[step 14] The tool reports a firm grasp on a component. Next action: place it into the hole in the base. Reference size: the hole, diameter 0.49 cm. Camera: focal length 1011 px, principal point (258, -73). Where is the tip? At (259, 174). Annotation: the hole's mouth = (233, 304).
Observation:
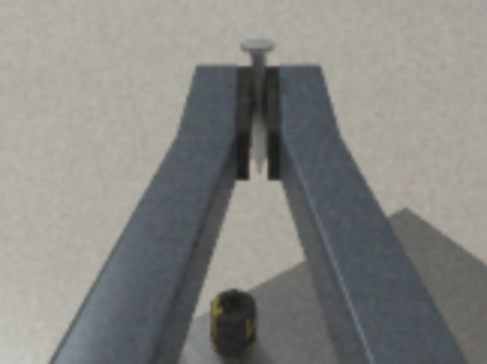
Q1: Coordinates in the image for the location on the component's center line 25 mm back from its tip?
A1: (257, 51)
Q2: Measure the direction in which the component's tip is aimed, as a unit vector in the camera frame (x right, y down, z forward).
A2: [0.01, 0.98, 0.19]
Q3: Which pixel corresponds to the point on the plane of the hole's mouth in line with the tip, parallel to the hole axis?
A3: (259, 308)
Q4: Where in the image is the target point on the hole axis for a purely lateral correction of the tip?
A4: (231, 170)
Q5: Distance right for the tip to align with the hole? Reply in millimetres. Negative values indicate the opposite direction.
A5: -5.5
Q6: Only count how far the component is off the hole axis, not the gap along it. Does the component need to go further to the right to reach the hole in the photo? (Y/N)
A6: N
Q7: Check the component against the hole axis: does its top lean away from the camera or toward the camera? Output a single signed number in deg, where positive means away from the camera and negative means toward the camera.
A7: 11
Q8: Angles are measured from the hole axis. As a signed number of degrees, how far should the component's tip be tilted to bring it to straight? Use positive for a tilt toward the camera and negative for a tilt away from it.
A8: -11°
